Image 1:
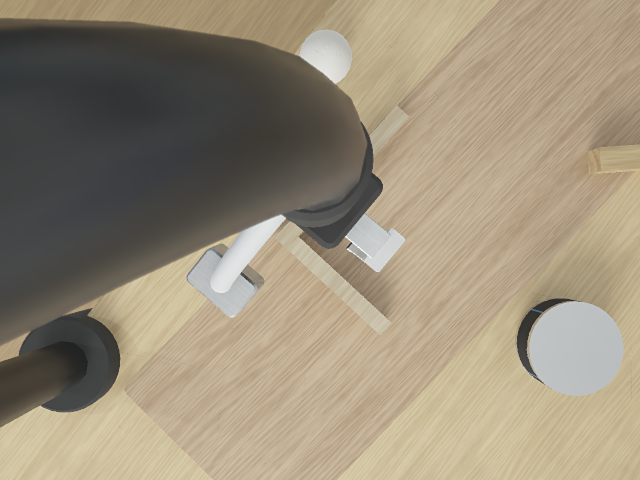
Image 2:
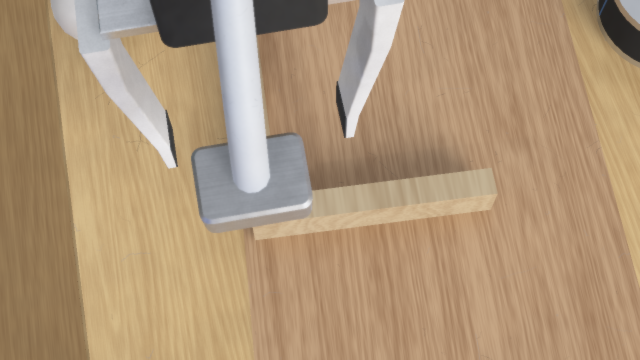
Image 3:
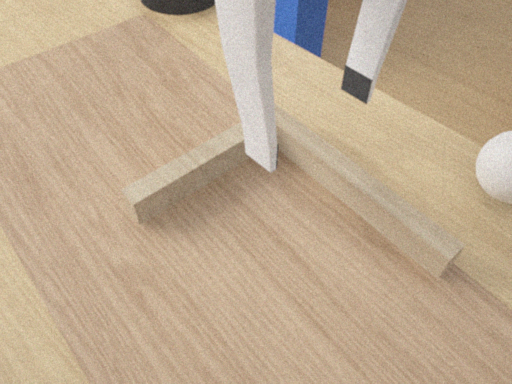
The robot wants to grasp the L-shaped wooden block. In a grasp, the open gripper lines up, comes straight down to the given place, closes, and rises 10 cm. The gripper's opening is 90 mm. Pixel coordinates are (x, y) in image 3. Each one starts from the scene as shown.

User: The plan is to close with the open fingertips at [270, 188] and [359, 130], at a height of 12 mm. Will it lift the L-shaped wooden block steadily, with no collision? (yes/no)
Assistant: yes

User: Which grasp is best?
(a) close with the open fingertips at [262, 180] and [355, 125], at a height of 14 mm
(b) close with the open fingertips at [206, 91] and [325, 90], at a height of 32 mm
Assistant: (a)

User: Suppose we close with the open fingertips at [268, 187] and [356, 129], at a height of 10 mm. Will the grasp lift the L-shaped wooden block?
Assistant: Yes.

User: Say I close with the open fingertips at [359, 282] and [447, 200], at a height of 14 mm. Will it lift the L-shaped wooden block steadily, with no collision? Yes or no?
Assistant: Yes

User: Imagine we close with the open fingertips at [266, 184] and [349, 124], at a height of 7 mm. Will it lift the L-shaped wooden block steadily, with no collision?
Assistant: Yes.

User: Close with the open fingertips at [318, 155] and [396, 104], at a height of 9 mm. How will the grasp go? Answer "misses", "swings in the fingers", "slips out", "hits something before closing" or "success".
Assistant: hits something before closing

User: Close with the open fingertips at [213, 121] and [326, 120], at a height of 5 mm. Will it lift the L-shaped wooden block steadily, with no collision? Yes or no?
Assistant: No

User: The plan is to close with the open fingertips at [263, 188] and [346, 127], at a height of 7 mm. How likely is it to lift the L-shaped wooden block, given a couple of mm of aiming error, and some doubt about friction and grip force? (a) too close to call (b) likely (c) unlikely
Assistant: b
